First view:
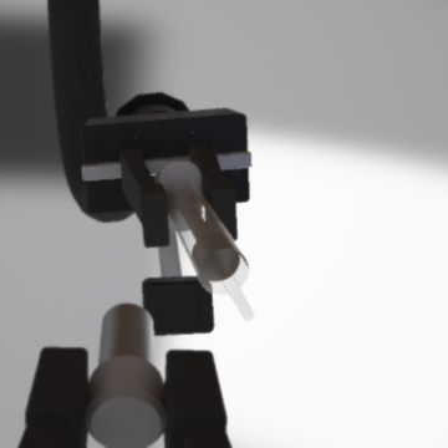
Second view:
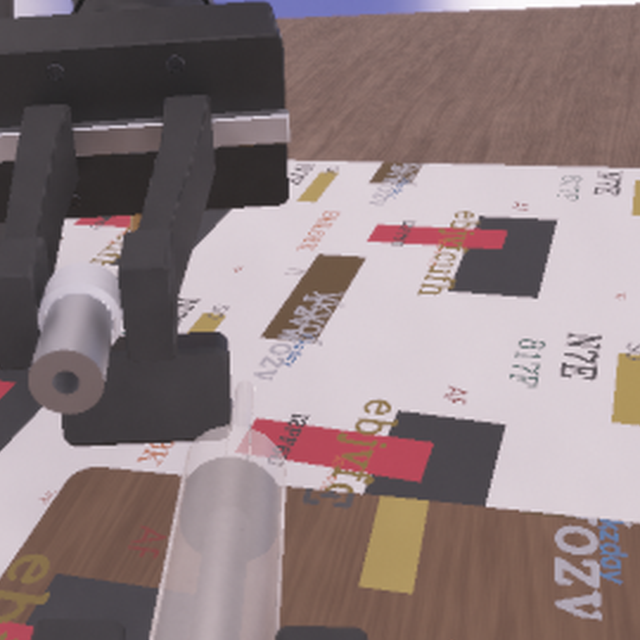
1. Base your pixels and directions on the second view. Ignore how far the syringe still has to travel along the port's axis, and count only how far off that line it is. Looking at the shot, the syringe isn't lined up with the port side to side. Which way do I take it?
Left

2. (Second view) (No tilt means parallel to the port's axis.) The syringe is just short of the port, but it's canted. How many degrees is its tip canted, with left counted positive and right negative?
-6°

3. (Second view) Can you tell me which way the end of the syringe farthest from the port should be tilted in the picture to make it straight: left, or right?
Right
